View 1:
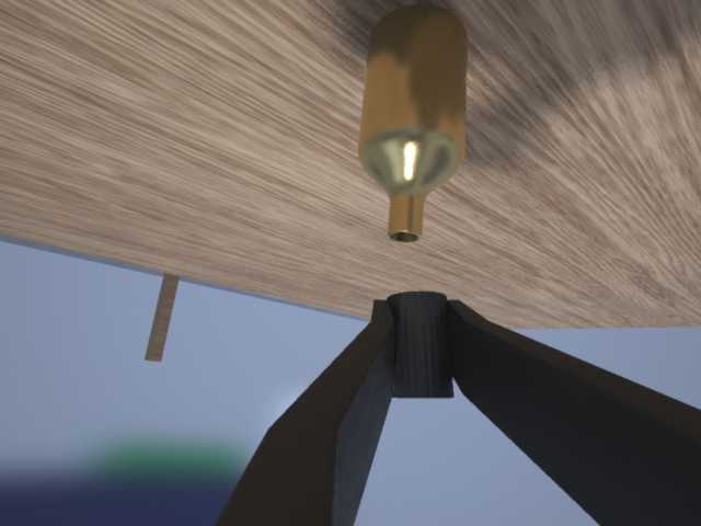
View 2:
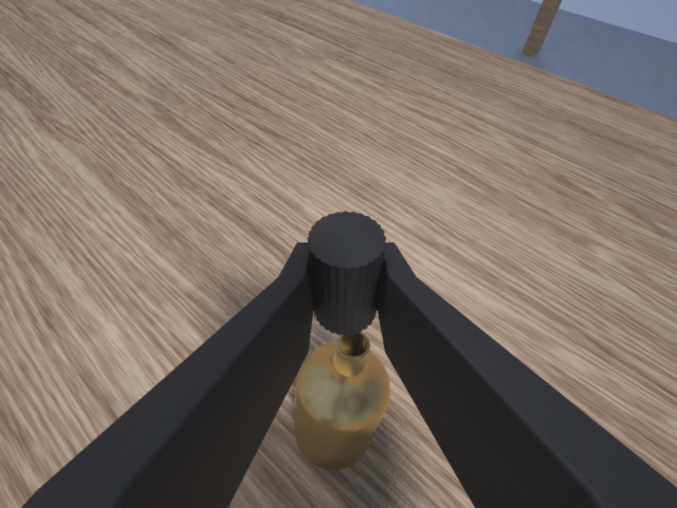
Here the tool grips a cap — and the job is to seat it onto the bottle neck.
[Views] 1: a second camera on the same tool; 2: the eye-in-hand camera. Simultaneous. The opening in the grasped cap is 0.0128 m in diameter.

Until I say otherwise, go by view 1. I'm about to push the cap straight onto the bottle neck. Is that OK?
No. Swing the cap's tail end 6° to the left, pivoting on its leading end. Move the cap 4.7 mm to the left and 0.9 mm toward the viewer. Then slide it straight on.
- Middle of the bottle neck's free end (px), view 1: (404, 237)
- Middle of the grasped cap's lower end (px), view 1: (416, 298)
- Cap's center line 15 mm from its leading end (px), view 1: (418, 347)
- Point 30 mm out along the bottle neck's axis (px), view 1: (398, 332)
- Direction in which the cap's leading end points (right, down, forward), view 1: [0.00, -0.95, 0.31]
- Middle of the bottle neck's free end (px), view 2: (353, 343)
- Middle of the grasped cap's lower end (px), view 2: (345, 307)
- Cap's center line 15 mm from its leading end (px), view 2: (345, 275)
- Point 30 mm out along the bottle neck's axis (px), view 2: (367, 285)
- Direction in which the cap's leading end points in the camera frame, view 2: [0.00, 0.66, 0.75]
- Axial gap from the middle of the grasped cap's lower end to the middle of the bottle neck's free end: 19.1 mm
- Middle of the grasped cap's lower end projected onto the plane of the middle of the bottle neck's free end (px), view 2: (338, 342)
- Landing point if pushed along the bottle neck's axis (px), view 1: (419, 239)
